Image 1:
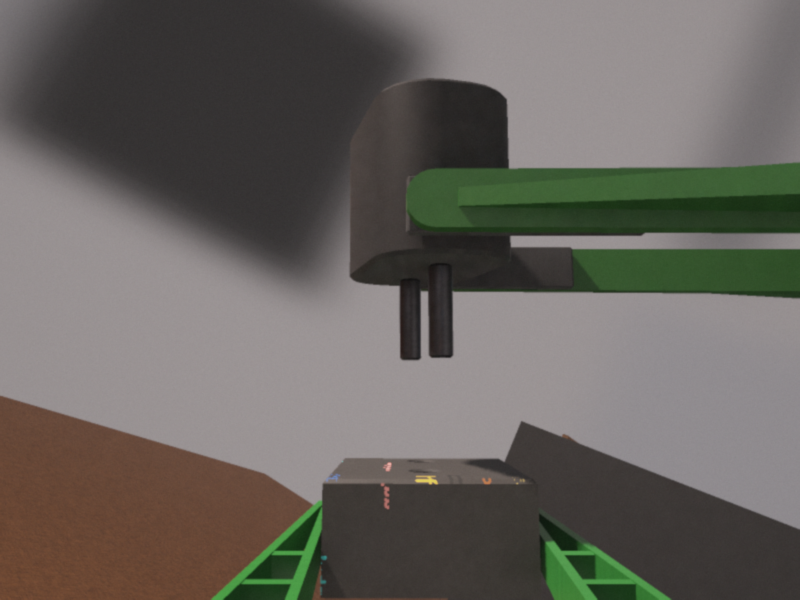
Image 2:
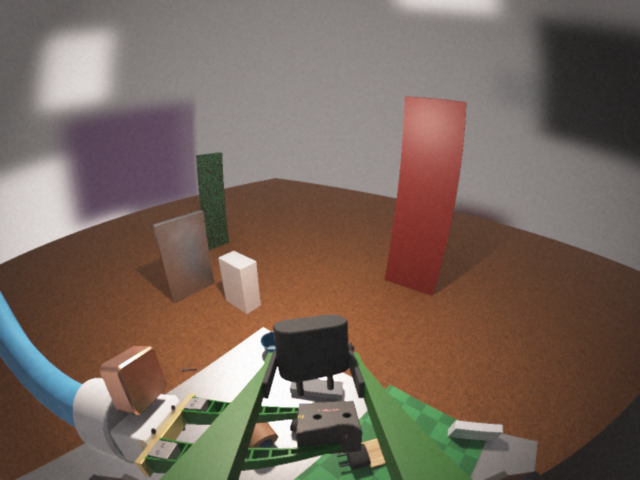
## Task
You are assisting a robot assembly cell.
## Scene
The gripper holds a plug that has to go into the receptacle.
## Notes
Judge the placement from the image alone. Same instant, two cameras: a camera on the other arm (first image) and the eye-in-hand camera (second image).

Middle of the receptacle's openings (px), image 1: [422, 465]
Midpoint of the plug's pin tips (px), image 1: [424, 359]
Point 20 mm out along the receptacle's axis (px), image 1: [422, 365]
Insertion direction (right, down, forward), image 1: [0.00, 0.99, -0.15]
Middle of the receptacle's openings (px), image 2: [332, 416]
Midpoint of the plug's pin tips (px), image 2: [315, 392]
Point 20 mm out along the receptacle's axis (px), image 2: [331, 392]
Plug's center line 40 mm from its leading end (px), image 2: [311, 333]
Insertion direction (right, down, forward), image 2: [0.03, 1.00, -0.02]
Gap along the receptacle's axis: 0.0207 m
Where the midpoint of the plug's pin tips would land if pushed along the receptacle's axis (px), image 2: [317, 416]
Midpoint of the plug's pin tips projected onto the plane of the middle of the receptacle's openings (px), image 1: [425, 470]
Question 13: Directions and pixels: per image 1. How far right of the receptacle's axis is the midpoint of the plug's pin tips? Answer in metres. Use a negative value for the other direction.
0.0005
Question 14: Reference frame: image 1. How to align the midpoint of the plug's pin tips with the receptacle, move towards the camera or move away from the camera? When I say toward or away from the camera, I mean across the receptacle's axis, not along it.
Away
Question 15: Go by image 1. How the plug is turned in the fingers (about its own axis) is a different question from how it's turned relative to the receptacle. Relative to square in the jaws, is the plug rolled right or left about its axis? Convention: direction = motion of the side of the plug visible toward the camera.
Right
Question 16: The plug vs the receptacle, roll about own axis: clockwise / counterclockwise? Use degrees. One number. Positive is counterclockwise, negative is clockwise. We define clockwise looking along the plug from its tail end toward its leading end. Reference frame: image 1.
15
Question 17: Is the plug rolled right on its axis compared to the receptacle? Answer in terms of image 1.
Yes
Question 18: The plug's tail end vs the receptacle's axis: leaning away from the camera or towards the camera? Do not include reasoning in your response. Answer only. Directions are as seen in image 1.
Towards
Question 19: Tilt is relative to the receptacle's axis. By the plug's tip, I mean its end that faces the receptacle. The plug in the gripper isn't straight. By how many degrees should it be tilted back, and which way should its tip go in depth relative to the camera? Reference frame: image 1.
2°, tip toward the camera
